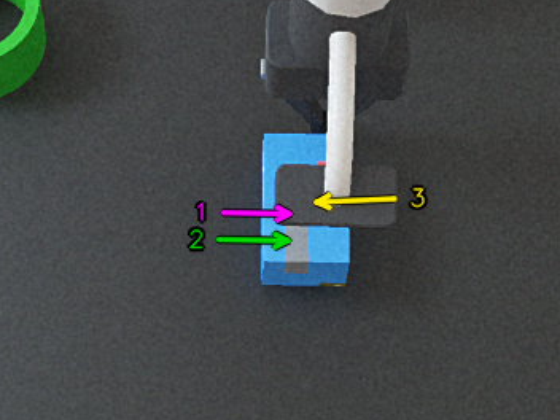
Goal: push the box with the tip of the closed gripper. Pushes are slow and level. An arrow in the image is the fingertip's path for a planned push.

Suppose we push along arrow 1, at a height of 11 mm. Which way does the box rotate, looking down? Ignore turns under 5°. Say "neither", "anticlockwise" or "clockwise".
neither
